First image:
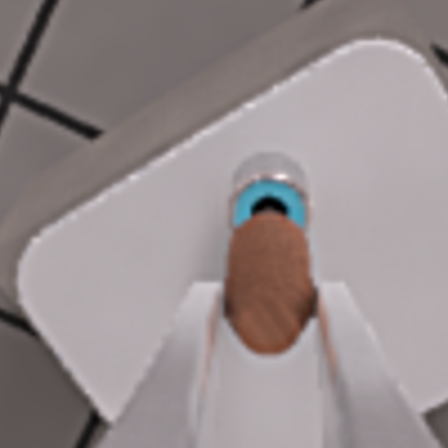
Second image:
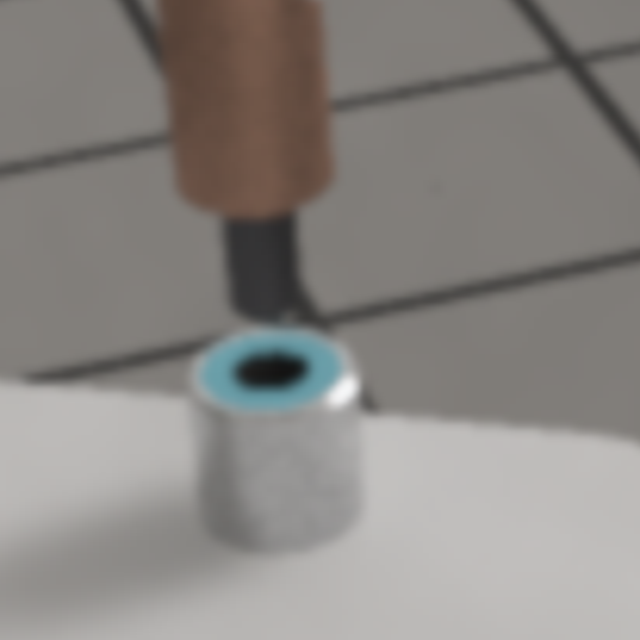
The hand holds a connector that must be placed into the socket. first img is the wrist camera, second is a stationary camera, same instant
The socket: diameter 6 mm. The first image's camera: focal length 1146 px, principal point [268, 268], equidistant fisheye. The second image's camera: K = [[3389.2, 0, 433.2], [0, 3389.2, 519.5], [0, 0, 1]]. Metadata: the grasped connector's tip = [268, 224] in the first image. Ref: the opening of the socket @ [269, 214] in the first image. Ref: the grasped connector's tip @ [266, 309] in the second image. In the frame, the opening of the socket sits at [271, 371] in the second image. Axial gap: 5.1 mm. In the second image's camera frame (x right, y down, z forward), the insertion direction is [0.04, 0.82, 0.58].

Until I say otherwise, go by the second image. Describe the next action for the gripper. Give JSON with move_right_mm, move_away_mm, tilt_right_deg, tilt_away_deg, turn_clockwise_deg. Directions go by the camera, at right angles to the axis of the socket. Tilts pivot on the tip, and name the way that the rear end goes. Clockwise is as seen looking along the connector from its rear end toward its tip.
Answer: {"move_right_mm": 0.0, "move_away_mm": -0.2, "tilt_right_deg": 0, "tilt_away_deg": 0, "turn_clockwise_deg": 0}
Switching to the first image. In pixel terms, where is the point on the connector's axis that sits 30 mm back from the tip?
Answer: [268, 308]
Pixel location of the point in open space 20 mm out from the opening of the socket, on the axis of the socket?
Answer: [269, 263]
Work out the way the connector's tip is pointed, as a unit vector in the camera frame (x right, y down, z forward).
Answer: [0.00, -0.38, 0.93]
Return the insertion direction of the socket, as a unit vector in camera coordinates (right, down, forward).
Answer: [0.00, -0.38, 0.93]
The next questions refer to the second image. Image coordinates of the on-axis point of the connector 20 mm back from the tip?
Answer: [244, 62]
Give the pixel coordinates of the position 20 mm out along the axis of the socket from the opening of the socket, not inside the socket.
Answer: [250, 129]
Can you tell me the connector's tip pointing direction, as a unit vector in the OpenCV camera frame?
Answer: [0.05, 0.81, 0.58]
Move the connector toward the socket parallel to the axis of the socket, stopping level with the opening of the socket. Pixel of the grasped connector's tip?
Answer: [271, 369]
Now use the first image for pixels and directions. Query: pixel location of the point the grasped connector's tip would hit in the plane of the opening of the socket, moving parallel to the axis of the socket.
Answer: [268, 213]
